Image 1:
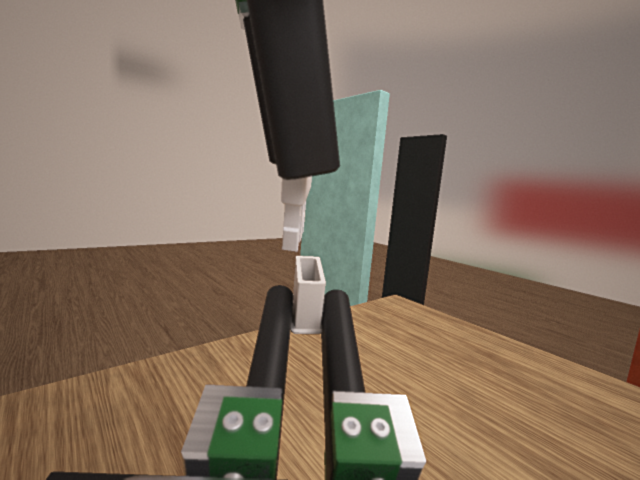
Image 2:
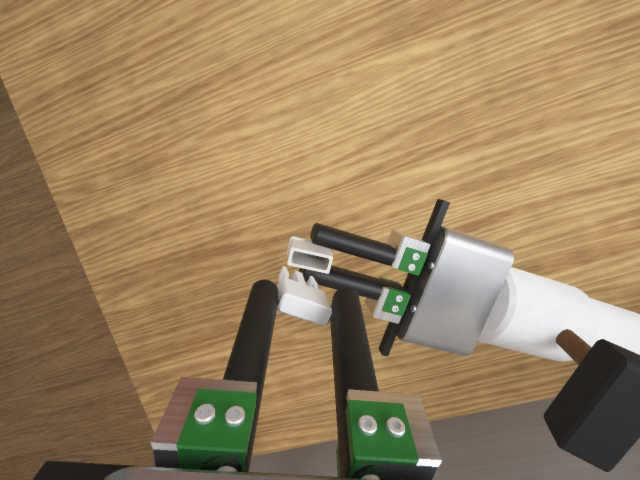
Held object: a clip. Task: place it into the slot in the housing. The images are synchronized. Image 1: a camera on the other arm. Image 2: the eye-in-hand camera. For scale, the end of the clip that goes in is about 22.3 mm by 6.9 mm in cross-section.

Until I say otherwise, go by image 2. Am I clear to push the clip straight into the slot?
No. Swing the clip's rear end 7° left and 2° closer to the camera, pivoting on its tip. Turn it 10° counterclockwise, as seen from its rear end. Shift the clip 9.0 mm right and 6.1 mm closer to the camera. Then push it straight in.
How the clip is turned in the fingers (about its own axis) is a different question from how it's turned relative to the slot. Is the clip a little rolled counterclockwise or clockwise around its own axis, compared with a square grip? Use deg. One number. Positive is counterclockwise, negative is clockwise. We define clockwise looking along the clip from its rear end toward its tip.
-17
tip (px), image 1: [293, 239]
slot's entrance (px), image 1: [309, 268]
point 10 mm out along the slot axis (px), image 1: [311, 248]
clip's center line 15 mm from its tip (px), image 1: [295, 210]
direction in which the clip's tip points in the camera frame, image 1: [-0.11, 0.88, 0.46]
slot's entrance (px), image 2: [310, 260]
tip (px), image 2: [296, 276]
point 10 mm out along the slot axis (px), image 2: [310, 265]
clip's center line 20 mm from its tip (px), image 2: [300, 289]
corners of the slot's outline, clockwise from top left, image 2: [293, 250], [329, 258], [326, 270], [290, 262]
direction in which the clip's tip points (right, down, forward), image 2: [-0.18, -0.24, 0.95]
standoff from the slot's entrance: 11.1 mm
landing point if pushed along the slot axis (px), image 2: [296, 270]
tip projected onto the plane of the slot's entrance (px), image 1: [291, 261]
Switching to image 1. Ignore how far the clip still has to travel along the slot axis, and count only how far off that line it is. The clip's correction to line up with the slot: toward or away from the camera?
Toward
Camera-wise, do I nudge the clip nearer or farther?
nearer
